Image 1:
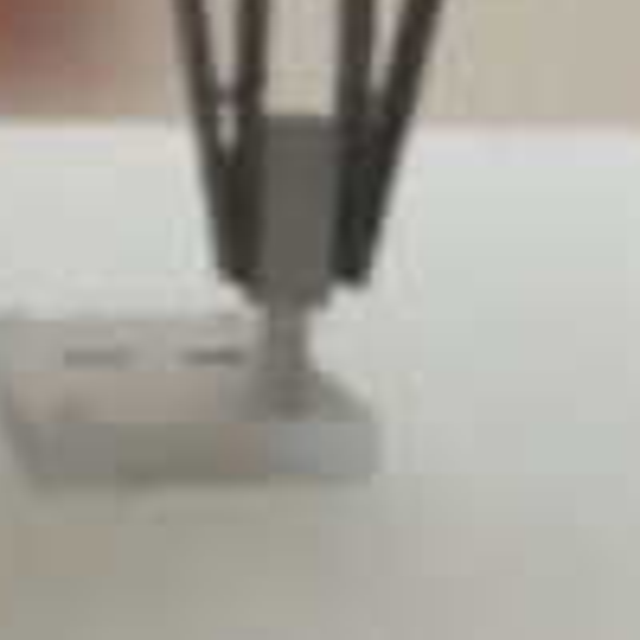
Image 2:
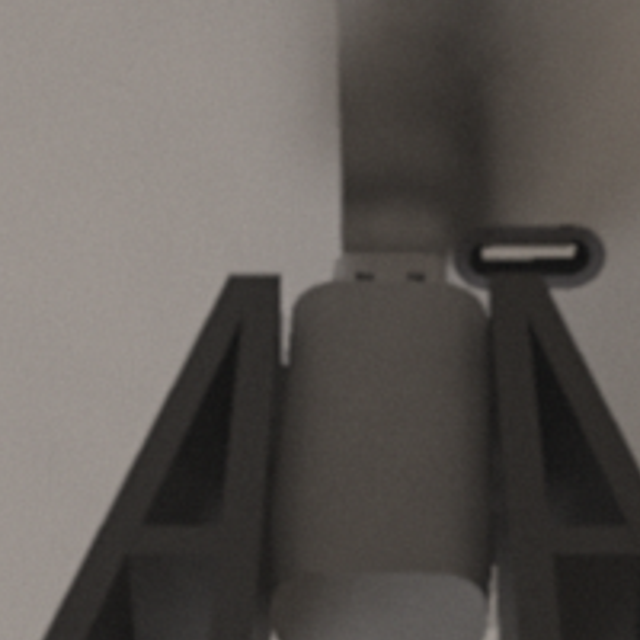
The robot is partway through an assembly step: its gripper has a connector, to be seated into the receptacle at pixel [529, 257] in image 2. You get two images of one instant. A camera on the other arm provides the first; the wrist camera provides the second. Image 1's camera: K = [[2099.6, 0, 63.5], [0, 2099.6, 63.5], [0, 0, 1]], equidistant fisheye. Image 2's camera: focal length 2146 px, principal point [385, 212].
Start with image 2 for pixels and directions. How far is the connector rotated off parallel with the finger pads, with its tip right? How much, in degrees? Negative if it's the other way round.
1
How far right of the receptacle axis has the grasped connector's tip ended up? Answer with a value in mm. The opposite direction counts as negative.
-10.1
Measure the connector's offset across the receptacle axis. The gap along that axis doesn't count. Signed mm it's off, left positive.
10.1 mm
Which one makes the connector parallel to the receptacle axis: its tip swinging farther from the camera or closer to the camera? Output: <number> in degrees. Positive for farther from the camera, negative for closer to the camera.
4
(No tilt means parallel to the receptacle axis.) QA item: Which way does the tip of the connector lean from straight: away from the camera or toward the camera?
The tip leans 4° toward the camera.
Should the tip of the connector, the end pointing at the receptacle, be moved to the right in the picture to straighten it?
No
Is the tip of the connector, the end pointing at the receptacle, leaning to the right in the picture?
Yes
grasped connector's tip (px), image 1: [283, 352]
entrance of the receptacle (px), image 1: [217, 356]
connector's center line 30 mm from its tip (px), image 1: [297, 155]
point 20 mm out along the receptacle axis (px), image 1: [221, 225]
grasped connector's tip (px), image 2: [390, 265]
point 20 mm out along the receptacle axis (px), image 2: [559, 411]
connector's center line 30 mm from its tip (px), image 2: [381, 544]
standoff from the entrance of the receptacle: 0.4 mm
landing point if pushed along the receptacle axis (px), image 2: [390, 262]
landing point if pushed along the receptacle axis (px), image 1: [283, 355]
